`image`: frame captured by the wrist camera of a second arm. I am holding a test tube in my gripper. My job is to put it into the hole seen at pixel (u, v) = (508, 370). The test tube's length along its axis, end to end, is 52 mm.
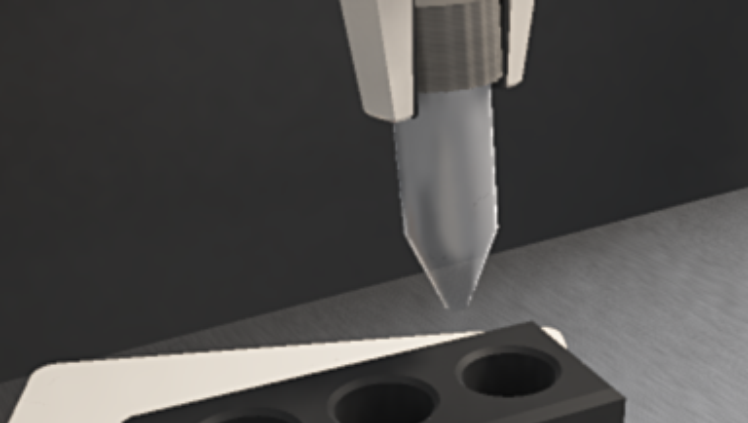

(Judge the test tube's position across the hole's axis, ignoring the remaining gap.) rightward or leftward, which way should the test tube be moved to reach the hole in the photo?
rightward
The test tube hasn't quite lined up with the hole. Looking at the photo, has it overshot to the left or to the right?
It has overshot to the left.
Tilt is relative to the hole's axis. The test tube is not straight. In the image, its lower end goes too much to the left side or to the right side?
right
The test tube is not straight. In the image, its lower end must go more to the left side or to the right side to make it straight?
left
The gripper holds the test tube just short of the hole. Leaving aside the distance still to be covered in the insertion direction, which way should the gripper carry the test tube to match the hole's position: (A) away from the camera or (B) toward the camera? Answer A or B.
B
